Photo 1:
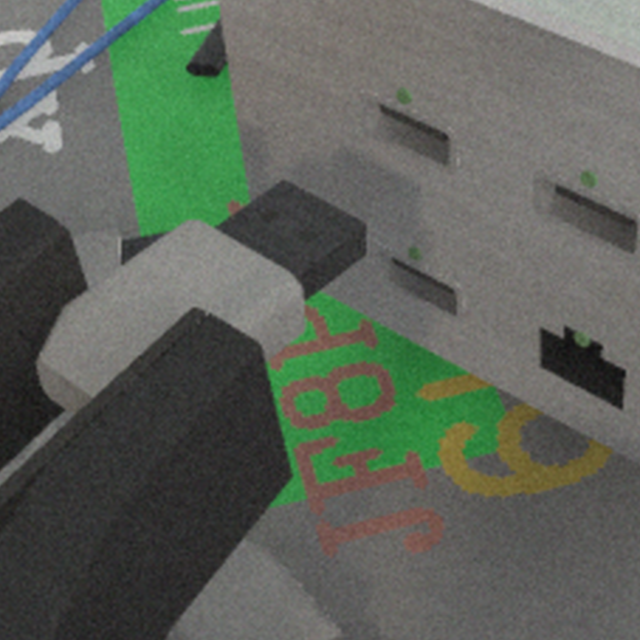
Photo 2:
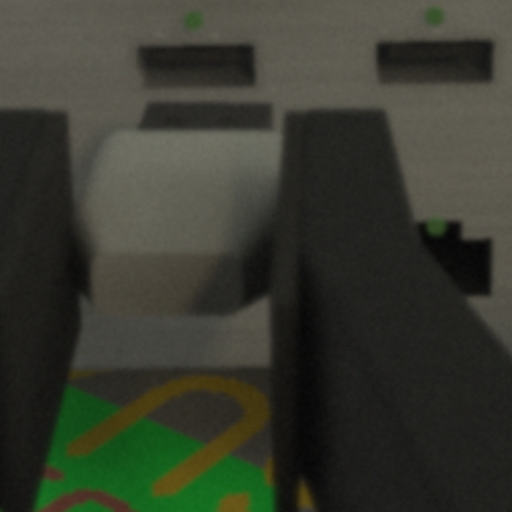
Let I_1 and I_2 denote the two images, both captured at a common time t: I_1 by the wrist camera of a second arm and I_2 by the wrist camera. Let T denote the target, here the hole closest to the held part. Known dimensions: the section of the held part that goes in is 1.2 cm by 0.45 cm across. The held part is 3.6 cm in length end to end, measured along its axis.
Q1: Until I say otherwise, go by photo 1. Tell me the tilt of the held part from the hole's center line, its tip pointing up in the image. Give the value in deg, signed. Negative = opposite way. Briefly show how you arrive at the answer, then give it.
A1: Tip at (325, 215)
30 mm back along its center line: (118, 369)
If it were straight, that would be at (123, 384)
The difference has a component of 14.5 px up in the image
At about 10.35 px/mm, that's 14.5 / 10.35 = 1.4 mm
Its rear end leans asin(1.4 / 30) = 3° that way, so its tip points down in the image
=> -3
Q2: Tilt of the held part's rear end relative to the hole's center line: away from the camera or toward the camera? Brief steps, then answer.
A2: Tip at (325, 215)
30 mm back along its center line: (118, 369)
If it were straight, that would be at (123, 384)
The difference has a component of 5.0 px toward the camera
At about 3.73 px/mm, that's 5.0 / 3.73 = 1.3 mm
Its rear end leans asin(1.3 / 30) = 2° that way, so its tip points away from the camera
=> Toward
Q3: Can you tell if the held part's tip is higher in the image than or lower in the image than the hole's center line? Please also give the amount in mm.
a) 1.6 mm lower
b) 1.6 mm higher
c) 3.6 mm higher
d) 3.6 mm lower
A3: a
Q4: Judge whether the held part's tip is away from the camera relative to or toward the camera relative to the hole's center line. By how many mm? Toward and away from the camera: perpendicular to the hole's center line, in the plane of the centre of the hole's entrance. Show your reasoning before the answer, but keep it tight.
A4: Photo 1: tip at (325, 215), hole at (407, 132)
Photo 2: tip at (210, 123), hole at (196, 66)
Let g be the gap along the axis, d the offset away from photo 1's camera, and s the offset downward in photo 1
s ≈ 1.6 mm
In photo 1 it looks 12.4 mm out along the axis: 0.81 g + 0.59 d = 12.4
In photo 2 it looks 5.0 mm out along the axis: 0.38 g + 0.84 d + 0.39 s = 5.0
Solving: g = 17.2 mm, d = -2.6 mm
=> 2.6 mm toward
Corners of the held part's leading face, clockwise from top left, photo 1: (284, 177), (367, 221), (368, 254), (286, 209)
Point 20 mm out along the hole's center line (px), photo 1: (290, 226)
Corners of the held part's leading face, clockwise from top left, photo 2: (146, 100), (272, 101), (273, 145), (148, 145)
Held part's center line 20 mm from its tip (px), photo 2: (188, 205)
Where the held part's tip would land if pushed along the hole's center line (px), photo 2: (224, 56)
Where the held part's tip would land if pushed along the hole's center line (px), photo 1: (427, 133)
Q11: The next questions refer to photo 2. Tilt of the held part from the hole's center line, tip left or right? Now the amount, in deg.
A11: 1° right
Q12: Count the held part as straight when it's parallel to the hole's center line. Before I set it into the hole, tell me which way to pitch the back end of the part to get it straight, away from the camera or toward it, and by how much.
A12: Away from the camera by 3°
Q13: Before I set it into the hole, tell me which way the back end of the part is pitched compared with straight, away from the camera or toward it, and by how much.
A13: Toward the camera by 3°
